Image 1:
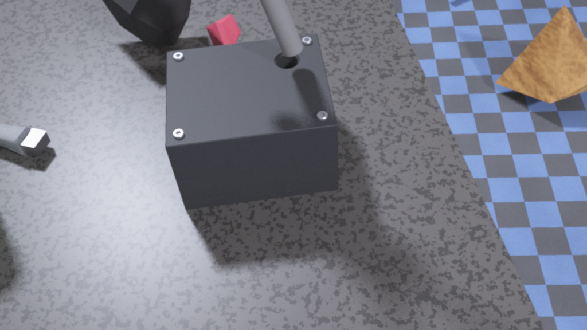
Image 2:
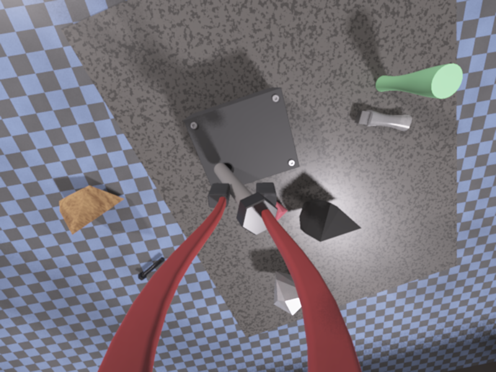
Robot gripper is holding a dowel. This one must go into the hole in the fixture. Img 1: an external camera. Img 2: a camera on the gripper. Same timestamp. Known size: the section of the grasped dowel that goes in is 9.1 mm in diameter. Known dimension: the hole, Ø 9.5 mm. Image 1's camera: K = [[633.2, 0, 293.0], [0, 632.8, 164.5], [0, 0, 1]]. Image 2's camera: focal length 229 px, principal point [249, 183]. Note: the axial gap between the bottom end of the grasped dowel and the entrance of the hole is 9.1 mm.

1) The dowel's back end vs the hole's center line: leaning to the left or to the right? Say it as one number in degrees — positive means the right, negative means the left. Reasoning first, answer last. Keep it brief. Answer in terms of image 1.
Leading end at [293, 49]
20 mm back along its center line: [276, 11]
If it were straight, that would be at [290, 10]
The difference has a component of 13.3 px to the left
At about 2.49 px/mm, that's 13.3 / 2.49 = 5.3 mm
Its back end leans asin(5.3 / 20) = 15° that way, so its leading end points to the right
=> -15
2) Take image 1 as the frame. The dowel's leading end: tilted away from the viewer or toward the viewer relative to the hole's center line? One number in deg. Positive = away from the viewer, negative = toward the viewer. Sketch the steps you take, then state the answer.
If it were straight, the dowel would be seen about 50° from end-on
It's seen about 55° from end-on
Its back end leans 55 - 50 = 5° away from the viewer, so its leading end points toward the viewer
=> -5
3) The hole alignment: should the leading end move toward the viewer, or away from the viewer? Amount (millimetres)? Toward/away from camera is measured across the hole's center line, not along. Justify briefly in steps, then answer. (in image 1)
Image 1: leading end at [293, 49], hole at [287, 60]
Image 2: leading end at [220, 169], hole at [226, 169]
Let g be the gap along the axis, d the offset away from image 1's camera, and s the offset to the right in image 1
s ≈ 3.0 mm
In image 1 it looks 4.2 mm out along the axis: 0.76 g + 0.65 d = 4.2
In image 2 it looks 0.0 mm out along the axis: 0.32 g + 0.91 d + 0.27 s = 0.0
Solving: g = 9.0 mm, d = -4.1 mm
=> away, 4.1 mm
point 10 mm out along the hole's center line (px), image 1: [285, 42]
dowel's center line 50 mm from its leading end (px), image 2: [244, 198]
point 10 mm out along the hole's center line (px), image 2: [226, 174]
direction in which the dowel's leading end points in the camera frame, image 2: [-0.36, -0.35, 0.86]
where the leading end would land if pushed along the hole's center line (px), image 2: [220, 165]
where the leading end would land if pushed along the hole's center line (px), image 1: [294, 65]
